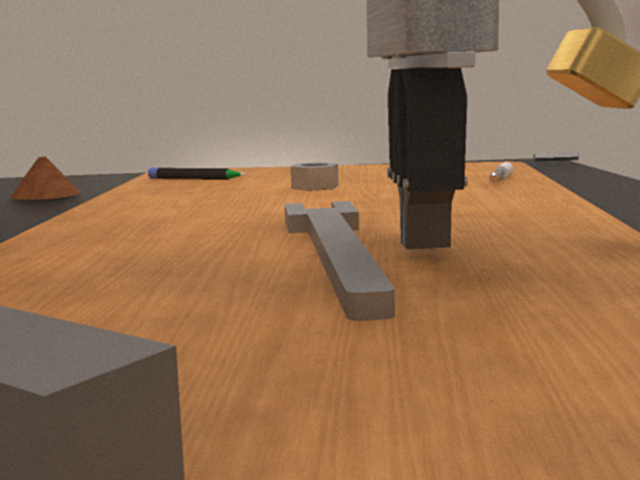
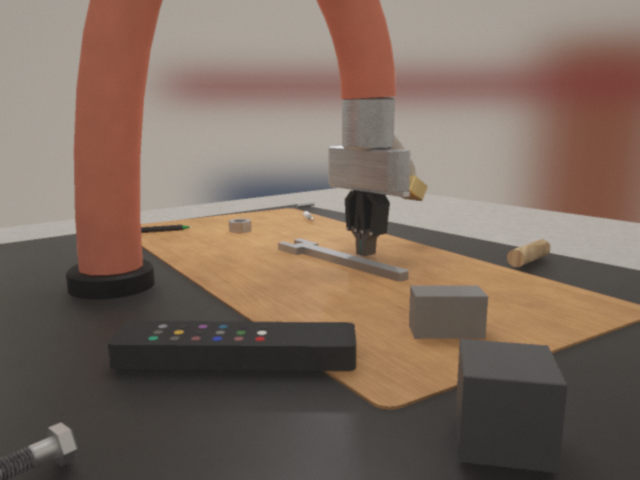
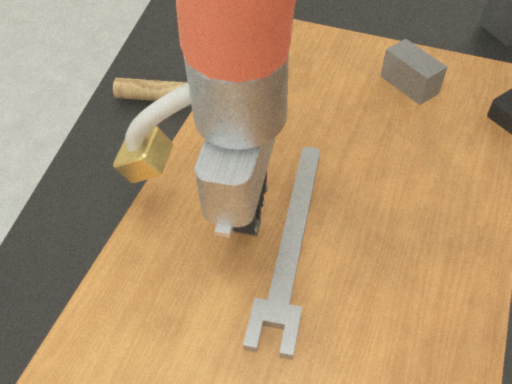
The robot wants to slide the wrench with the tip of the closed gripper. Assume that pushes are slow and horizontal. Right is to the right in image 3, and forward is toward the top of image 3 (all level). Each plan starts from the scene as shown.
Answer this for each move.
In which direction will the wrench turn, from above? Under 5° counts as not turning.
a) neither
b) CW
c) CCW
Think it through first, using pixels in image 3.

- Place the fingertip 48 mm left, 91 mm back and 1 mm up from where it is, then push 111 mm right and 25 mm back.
Center of mass: (290, 247)
Path: (185, 323) to (330, 353)
Looking along the push, its line passes 86 mm right of the center of mass.
Pushing on the right turns it counterclockwise.
Answer: c

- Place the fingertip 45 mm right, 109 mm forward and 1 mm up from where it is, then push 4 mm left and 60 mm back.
Center of mass: (290, 247)
Path: (293, 136) to (292, 183)
The line of the push goes through the center of mass.
That leaves almost no lever to turn it.
Answer: a

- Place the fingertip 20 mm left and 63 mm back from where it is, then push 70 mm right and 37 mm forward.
Center of mass: (290, 247)
Path: (222, 292) to (305, 252)
Looking along the push, its line passes 9 mm right of the center of mass.
Pushing on the right turns it counterclockwise.
Answer: c

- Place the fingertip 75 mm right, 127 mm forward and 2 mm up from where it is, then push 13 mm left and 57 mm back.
Center of mass: (290, 247)
Path: (321, 122) to (312, 165)
Looking along the push, its line passes 4 mm left of the center of mass.
That leaves almost no lever to turn it.
Answer: a

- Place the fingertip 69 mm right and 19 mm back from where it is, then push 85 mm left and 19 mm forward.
Center of mass: (290, 247)
Path: (327, 245) to (230, 228)
Looking along the push, its line passes 10 mm right of the center of mass.
Pushing on the right turns it counterclockwise.
Answer: c
